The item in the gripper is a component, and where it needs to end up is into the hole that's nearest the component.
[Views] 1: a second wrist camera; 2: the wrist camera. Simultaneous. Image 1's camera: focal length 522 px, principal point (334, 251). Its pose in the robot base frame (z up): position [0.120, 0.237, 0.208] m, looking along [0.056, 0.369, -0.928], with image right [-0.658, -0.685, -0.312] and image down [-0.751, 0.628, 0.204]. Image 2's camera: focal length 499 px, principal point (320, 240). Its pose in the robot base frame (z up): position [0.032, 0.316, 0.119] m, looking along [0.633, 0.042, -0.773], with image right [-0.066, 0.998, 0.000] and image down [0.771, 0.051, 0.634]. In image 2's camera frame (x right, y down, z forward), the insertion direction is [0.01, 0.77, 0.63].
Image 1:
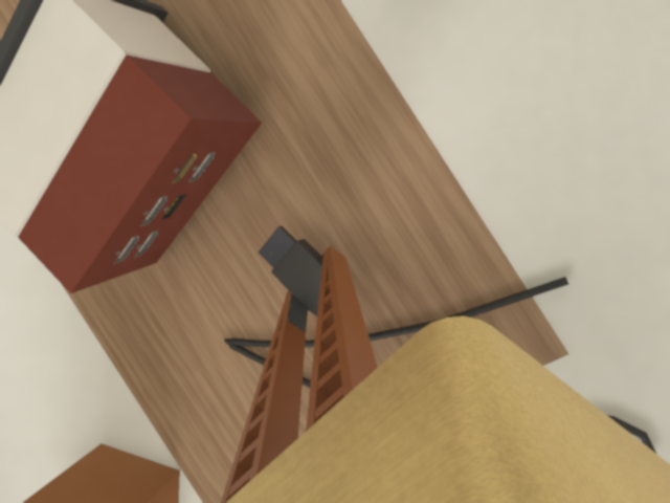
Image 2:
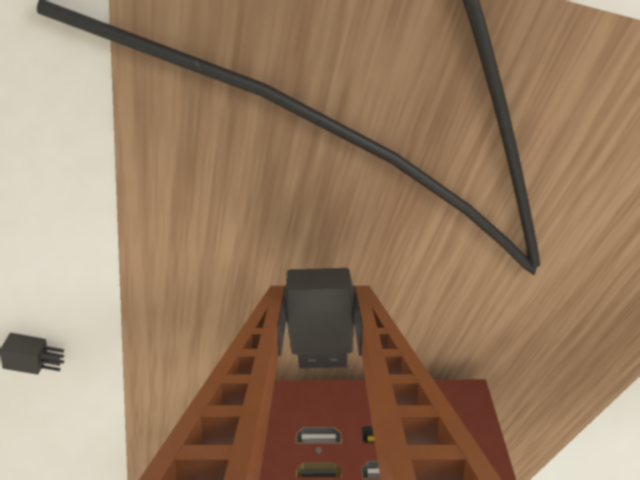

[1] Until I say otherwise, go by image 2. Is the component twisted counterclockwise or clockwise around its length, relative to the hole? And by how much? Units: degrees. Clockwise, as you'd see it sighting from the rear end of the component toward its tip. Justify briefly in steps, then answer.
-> Across its tip, its midline runs from (299, 362) to (347, 361)
Matched to the hole, that would run from (299, 362) to (347, 361)
So it's rolled about 0°
=> 0°

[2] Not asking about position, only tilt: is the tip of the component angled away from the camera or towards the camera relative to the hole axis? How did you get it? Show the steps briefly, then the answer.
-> Tip at (323, 361)
30 mm back along its center line: (319, 293)
If it were straight, that would be at (322, 288)
The difference has a component of 5.2 px towards the camera
At about 2.84 px/mm, that's 5.2 / 2.84 = 1.8 mm
Its rear end leans asin(1.8 / 30) = 3° that way, so its tip points away from the camera
=> away

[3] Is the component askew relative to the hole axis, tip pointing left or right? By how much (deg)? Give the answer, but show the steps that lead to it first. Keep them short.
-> Tip at (323, 361)
30 mm back along its center line: (319, 293)
If it were straight, that would be at (322, 288)
The difference has a component of 3.7 px left
At about 3.97 px/mm, that's 3.7 / 3.97 = 0.9 mm
Its rear end leans asin(0.9 / 30) = 2° that way, so its tip points right
=> right, 2°

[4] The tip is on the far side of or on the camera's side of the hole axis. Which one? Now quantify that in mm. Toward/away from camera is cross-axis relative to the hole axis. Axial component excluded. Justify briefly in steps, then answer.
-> Image 2: tip at (323, 361), hole at (318, 435)
Image 1: tip at (270, 238), hole at (202, 167)
Let g be the gap along the axis, d the offset away from image 2's camera, and s the offset to the right in image 2
s ≈ 1.8 mm
In image 2 it looks 19.9 mm out along the axis: 0.49 g + 0.87 d - 0.01 s = 19.9
In image 1 it looks 36.1 mm out along the axis: 0.93 g + 0.32 d + 0.16 s = 36.1
Solving: g = 38.0 mm, d = 1.5 mm
=> far side, 1.5 mm

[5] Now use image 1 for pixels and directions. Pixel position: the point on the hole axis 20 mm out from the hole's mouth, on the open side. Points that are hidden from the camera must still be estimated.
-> (238, 203)

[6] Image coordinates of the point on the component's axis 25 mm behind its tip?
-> (316, 284)

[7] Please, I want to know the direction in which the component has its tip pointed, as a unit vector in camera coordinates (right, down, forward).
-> [-0.71, -0.69, 0.15]

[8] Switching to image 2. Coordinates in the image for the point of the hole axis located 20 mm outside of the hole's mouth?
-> (317, 401)

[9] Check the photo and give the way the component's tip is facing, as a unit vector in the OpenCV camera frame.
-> [0.04, 0.73, 0.68]

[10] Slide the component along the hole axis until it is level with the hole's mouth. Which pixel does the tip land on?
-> (323, 430)

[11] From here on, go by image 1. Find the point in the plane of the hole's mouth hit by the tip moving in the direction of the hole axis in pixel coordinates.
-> (202, 170)
